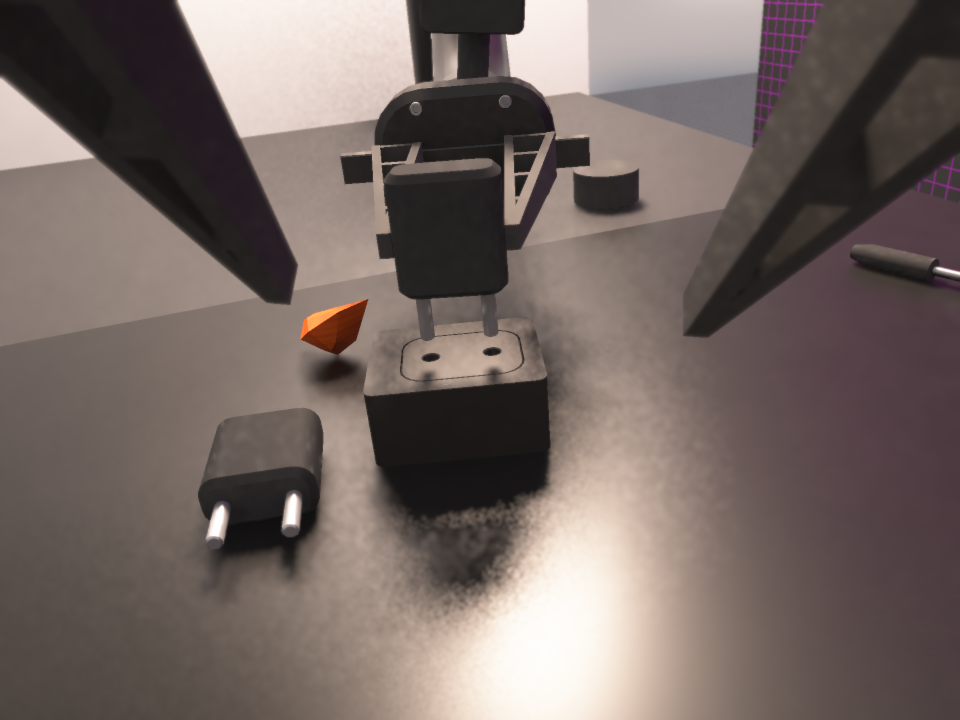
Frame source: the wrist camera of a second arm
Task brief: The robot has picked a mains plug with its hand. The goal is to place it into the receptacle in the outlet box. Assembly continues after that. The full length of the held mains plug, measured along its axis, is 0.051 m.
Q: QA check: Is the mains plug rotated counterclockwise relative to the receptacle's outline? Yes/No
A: No

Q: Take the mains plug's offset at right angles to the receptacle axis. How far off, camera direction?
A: 4 mm too close to the camera.

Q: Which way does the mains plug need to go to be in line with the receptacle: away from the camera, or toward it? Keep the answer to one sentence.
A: It needs to go away from the camera.
